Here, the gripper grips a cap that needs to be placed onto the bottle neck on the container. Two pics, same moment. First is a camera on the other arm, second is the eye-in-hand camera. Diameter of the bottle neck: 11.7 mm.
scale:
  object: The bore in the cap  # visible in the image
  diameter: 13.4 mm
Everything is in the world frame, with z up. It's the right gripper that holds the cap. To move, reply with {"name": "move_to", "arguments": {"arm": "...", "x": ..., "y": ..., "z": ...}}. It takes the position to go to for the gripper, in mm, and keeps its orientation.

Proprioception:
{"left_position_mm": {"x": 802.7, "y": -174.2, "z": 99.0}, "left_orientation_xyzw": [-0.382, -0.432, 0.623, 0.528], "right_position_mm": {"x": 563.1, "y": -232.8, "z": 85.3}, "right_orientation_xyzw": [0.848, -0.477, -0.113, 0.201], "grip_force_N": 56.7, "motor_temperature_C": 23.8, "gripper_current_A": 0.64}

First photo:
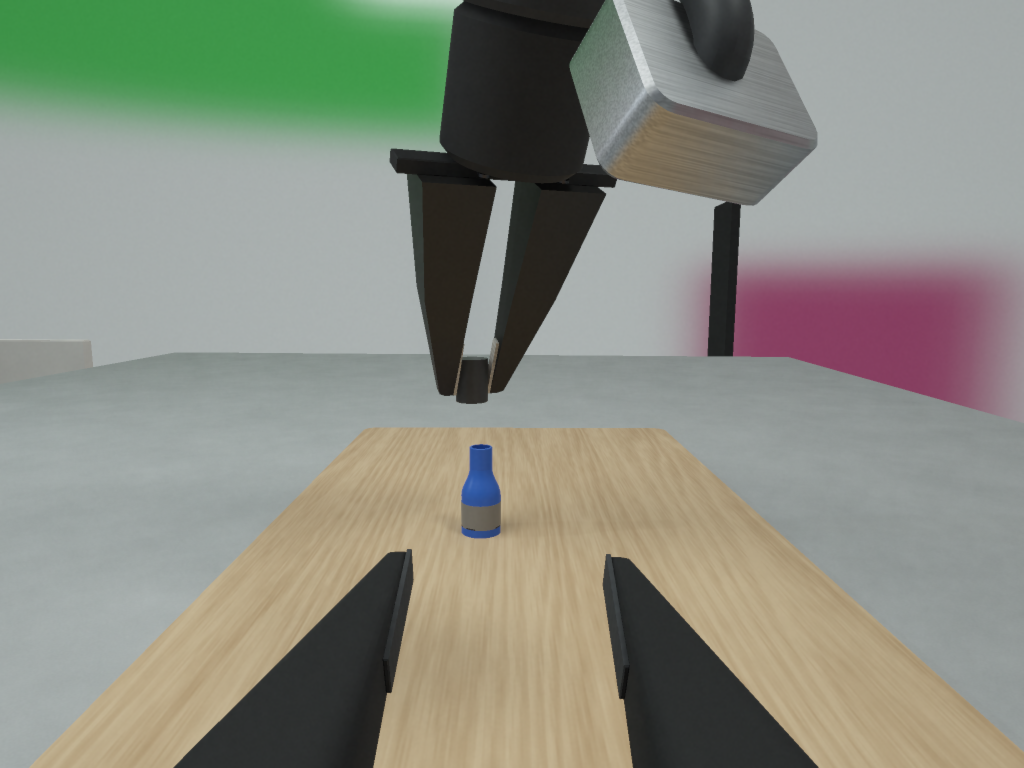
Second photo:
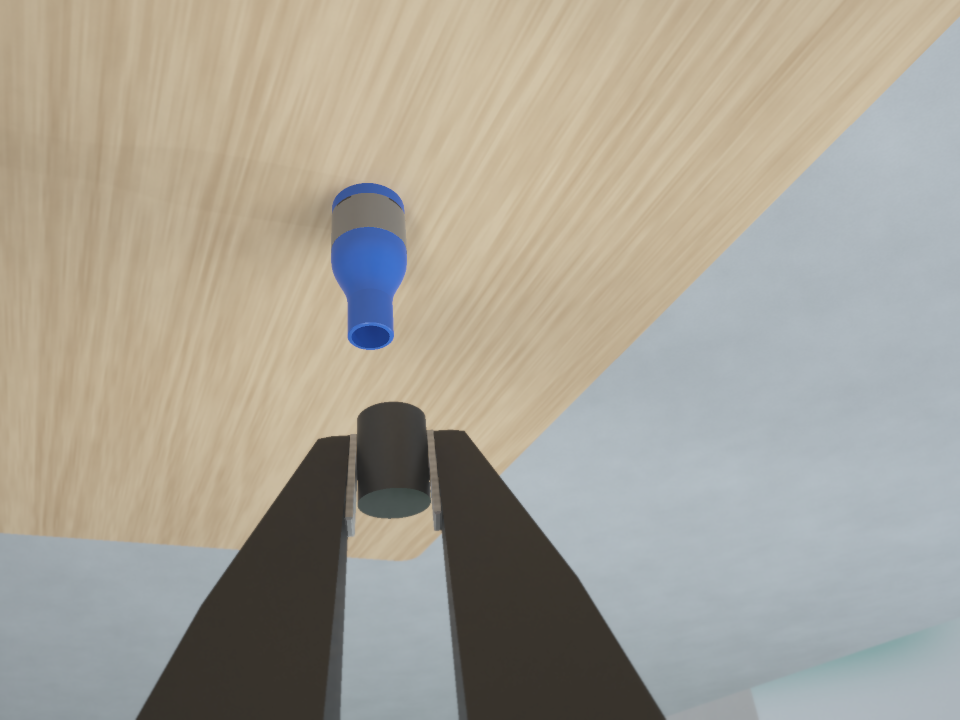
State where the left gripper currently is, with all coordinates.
{"x": 802.7, "y": -174.2, "z": 99.0}
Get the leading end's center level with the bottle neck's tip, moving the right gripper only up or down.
{"name": "move_to", "arguments": {"arm": "right", "x": 563.1, "y": -232.8, "z": 61.5}}
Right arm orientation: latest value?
[0.848, -0.477, -0.113, 0.201]
